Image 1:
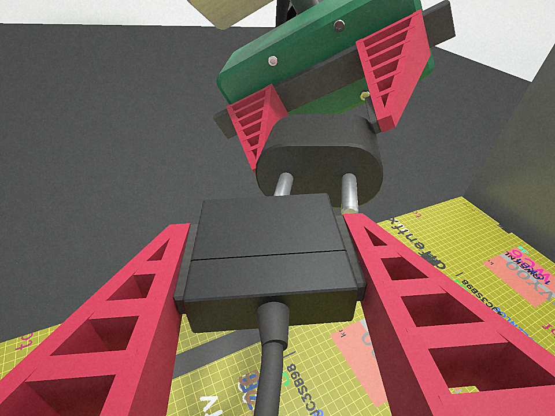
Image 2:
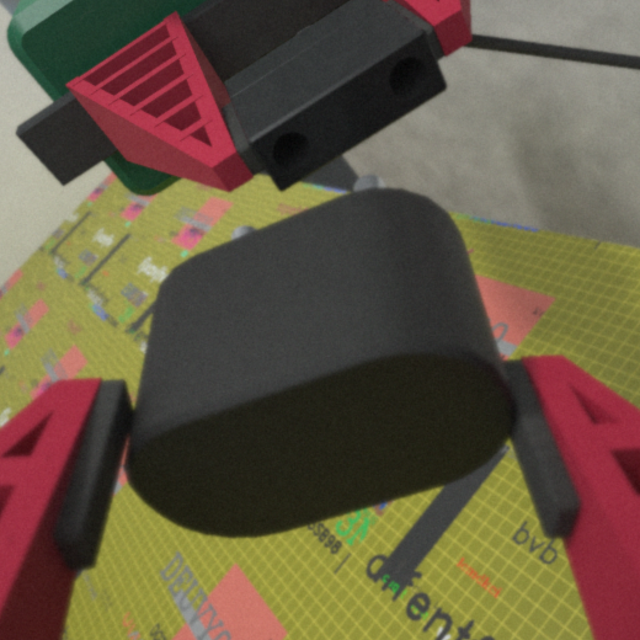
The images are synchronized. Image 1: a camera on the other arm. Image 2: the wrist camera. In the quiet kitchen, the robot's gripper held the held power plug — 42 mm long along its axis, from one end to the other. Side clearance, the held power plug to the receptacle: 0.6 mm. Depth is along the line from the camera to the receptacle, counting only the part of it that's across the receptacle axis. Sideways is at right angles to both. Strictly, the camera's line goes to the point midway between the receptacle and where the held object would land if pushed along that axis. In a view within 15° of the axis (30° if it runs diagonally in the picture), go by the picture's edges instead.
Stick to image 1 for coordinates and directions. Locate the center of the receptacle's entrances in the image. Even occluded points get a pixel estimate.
(266, 211)
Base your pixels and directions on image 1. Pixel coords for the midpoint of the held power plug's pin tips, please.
(312, 212)
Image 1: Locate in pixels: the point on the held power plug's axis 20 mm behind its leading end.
(317, 174)
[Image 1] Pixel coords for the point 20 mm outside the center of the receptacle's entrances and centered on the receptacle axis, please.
(264, 168)
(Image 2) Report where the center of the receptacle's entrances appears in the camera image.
(349, 115)
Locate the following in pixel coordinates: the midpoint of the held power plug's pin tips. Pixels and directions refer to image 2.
(306, 211)
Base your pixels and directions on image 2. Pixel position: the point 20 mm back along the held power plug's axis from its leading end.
(311, 306)
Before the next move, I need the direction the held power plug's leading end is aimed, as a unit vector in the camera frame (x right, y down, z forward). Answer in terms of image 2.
[-0.08, -0.72, 0.69]
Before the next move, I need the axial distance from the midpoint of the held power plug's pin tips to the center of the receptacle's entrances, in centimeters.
0.61
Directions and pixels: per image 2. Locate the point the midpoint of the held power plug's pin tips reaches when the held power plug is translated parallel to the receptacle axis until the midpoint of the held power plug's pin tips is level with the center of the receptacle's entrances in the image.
(297, 193)
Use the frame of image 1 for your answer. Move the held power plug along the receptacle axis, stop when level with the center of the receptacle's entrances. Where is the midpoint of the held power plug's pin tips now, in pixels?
(316, 227)
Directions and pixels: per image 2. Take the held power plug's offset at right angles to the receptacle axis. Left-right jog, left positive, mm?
-12.1 mm
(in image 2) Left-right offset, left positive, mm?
12.1 mm
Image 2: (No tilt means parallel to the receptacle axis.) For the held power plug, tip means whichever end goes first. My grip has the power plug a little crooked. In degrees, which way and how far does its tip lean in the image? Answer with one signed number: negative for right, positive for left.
-13°
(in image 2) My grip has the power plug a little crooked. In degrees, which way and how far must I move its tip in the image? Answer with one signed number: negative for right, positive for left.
13°
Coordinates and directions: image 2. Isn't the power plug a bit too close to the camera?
No
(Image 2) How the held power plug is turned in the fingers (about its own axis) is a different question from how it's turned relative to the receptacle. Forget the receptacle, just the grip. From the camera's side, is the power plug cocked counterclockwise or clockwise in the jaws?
counterclockwise
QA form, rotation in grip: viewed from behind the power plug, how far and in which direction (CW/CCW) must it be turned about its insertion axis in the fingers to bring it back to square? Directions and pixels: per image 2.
23° CW
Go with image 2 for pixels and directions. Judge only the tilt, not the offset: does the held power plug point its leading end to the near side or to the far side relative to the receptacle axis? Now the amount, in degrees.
1° to the near side
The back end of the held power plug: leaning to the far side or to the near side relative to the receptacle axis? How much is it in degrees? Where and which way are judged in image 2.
1° to the far side
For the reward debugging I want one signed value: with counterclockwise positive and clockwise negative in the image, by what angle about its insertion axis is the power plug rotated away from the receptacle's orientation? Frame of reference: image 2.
-3°
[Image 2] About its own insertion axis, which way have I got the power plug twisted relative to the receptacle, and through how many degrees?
Clockwise, through 3 degrees.
